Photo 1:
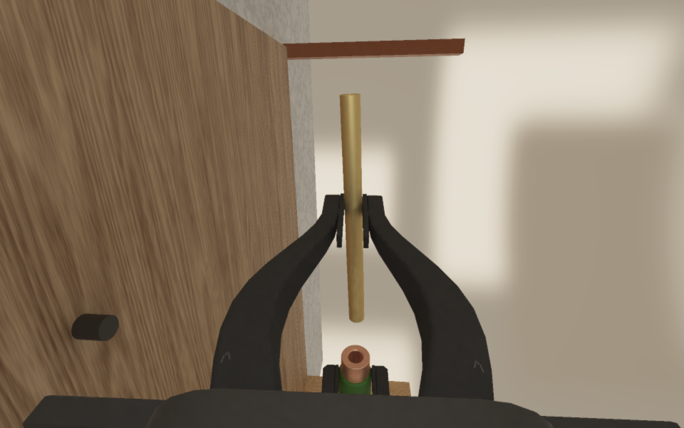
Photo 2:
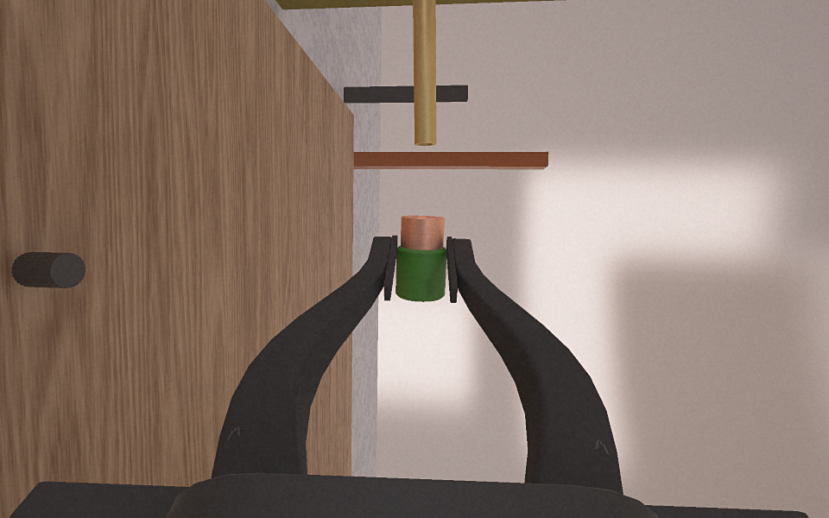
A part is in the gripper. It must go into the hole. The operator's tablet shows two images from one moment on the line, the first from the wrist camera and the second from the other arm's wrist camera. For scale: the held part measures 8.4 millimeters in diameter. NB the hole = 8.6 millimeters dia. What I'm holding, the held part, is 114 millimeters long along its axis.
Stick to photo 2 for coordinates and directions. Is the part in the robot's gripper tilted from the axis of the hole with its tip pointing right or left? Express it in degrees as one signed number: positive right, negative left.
3

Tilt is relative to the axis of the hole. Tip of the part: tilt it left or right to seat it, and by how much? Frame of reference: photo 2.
Left by 3°

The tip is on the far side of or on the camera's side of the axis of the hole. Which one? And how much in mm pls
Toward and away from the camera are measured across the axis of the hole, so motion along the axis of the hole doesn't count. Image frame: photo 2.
2 mm to the far side

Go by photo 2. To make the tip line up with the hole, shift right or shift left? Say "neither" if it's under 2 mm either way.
neither

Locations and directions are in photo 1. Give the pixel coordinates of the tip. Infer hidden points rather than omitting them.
(356,317)

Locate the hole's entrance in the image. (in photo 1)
(355,356)

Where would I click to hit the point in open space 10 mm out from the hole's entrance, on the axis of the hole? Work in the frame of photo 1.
(356,343)

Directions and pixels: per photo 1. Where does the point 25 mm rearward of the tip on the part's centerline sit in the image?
(355,279)

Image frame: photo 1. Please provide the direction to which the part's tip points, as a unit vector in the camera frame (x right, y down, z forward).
[0.04, 0.91, 0.40]

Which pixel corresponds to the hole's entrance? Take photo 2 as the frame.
(422,216)

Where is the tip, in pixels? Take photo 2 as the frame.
(425,144)

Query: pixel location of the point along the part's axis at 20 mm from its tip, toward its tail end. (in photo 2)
(425,89)

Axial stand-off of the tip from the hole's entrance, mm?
27 mm

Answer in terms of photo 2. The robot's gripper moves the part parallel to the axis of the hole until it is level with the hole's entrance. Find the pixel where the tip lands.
(423,216)

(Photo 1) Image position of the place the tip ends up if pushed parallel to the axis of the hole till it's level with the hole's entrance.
(355,353)

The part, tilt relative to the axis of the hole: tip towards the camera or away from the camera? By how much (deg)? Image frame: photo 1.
1° towards
